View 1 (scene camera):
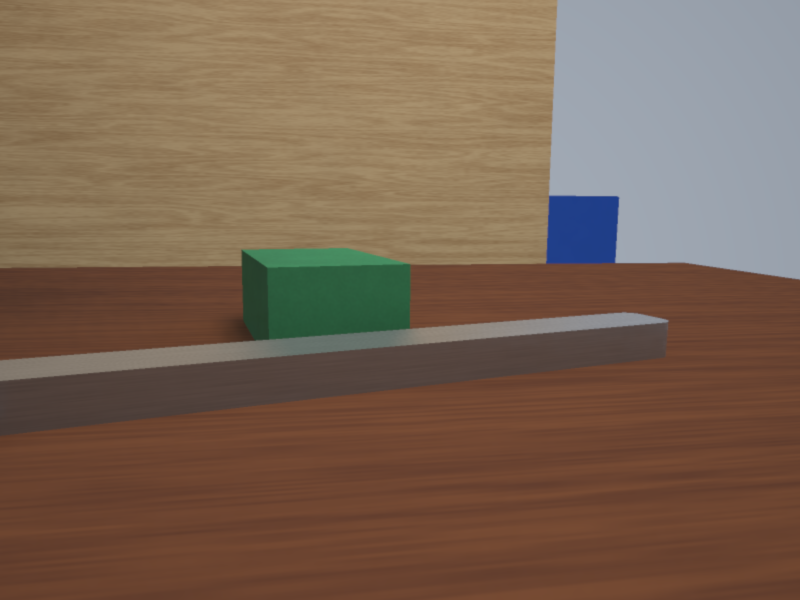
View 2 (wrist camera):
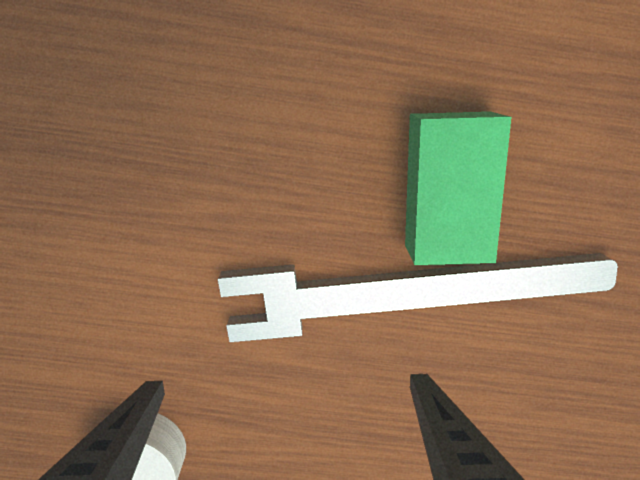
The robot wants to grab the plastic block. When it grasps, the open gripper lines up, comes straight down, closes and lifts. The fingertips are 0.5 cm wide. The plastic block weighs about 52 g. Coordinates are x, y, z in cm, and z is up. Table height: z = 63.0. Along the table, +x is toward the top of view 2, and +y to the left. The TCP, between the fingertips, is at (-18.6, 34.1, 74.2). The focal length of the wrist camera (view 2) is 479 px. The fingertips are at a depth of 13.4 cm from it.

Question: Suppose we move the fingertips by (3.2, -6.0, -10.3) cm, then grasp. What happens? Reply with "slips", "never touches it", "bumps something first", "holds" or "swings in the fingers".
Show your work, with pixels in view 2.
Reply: Open fingertips: (353, 187) and (503, 183)
Their height above the table: 0.9 cm
Way in: clear.
The fingers overlap it by 1.5 cm from their tips.
Width at the pads: 3.6 cm
Once gripped, the pads press on it head-on.
Weight: about 52 g
Center of mass: (452, 188), 0.1 cm horizontally from the middle of where it's gripped
The pads can hold that.
Answer: holds

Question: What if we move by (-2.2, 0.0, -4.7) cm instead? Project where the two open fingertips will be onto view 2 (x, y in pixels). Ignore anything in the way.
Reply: (205, 358) and (383, 354)

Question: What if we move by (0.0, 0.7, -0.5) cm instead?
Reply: (145, 376) and (383, 370)
